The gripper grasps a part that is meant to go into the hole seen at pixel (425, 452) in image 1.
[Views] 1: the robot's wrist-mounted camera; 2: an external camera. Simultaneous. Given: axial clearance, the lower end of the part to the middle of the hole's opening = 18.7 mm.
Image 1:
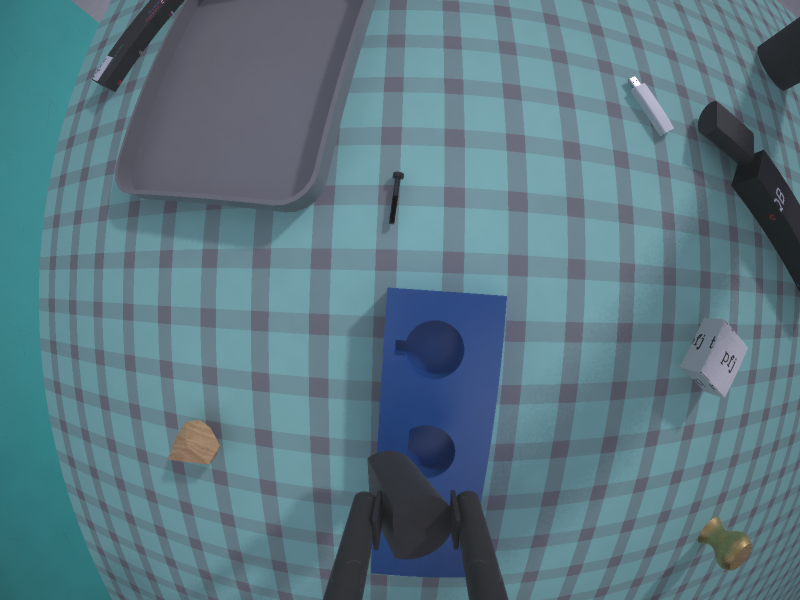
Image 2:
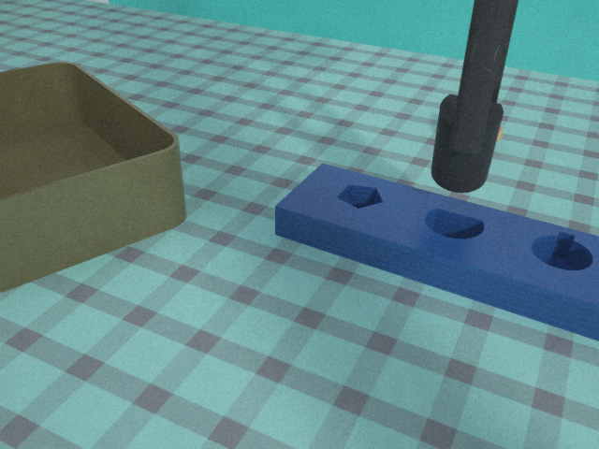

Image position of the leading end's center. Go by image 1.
(386, 479)
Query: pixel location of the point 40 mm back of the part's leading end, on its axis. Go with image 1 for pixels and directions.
(415, 527)
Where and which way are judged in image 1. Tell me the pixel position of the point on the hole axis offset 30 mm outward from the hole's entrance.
(426, 483)
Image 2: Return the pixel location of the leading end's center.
(458, 172)
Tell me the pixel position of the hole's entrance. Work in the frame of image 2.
(454, 222)
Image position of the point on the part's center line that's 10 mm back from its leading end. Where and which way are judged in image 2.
(461, 158)
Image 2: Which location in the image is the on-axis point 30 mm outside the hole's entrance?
(464, 168)
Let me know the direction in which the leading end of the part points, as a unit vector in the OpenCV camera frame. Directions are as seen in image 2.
[0.08, 0.62, 0.78]
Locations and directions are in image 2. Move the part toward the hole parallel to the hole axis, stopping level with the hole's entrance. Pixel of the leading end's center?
(452, 203)
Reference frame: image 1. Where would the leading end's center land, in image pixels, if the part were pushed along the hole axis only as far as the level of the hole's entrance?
(389, 460)
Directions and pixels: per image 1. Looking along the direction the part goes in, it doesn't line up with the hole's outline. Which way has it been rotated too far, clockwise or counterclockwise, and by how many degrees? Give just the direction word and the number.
counterclockwise 4.8
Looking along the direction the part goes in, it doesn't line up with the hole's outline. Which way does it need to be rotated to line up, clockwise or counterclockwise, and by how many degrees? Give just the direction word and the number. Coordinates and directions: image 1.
clockwise 4.8
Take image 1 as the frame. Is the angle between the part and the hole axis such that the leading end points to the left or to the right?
Left
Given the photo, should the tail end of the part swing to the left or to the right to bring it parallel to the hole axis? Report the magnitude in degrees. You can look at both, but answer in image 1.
Left, 18.4°
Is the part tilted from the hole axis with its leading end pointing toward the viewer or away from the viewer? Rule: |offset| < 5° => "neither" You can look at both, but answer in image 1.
neither
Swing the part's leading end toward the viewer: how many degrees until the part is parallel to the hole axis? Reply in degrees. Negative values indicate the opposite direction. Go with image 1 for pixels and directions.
+3.2
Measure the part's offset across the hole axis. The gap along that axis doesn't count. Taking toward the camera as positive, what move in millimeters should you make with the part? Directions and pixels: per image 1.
5.1 mm
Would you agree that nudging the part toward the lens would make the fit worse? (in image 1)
No
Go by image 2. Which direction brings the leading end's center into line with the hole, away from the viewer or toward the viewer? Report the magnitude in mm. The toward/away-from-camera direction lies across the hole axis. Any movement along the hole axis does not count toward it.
Toward, 17.6 mm
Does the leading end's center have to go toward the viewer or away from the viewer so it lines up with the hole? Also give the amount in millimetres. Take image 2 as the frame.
Toward, 17.6 mm
